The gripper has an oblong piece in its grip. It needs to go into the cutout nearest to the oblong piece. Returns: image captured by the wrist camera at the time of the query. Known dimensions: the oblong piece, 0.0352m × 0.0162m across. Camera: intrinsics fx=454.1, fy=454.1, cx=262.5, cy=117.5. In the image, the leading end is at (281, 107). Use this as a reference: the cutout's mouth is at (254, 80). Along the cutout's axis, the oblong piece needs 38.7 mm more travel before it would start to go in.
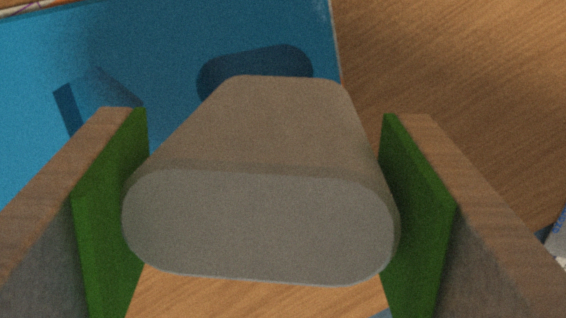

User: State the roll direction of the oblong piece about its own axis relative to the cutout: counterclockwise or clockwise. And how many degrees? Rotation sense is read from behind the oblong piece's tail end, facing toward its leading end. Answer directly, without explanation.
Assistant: Clockwise, 13 degrees
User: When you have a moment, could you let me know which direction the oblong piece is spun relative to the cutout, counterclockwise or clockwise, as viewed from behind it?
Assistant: Clockwise
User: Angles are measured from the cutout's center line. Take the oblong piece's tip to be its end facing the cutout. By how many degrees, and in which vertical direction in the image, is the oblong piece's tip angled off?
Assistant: 5° down
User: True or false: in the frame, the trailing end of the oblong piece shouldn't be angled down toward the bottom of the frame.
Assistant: False
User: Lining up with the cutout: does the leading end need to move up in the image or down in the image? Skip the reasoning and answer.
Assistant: Down
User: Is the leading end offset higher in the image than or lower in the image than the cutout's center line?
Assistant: Higher
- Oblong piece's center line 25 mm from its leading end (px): (275, 136)
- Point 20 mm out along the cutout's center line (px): (250, 99)
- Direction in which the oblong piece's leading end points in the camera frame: [0.09, -0.26, 0.96]
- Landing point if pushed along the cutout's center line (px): (281, 69)
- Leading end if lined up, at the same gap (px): (246, 121)
